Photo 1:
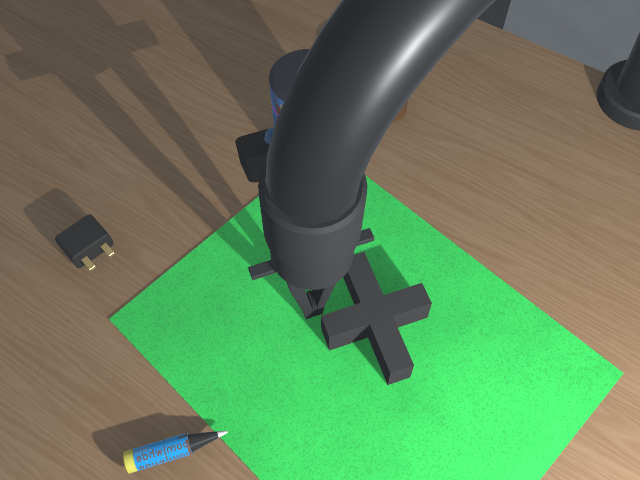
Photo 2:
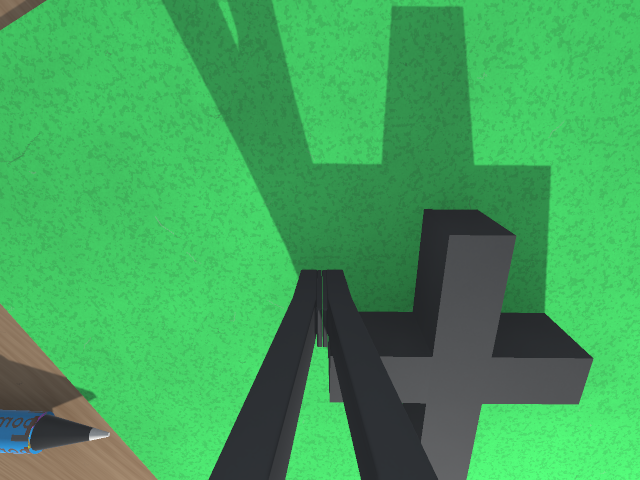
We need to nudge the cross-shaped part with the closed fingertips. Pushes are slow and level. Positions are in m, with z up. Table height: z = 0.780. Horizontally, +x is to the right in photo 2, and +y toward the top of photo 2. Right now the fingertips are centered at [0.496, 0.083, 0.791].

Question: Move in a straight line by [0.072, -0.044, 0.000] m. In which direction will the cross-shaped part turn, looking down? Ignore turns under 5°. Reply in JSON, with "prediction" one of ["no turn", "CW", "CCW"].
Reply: {"prediction": "no turn"}

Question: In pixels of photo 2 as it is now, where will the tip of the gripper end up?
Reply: [483, 374]

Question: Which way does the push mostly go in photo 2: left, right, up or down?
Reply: right
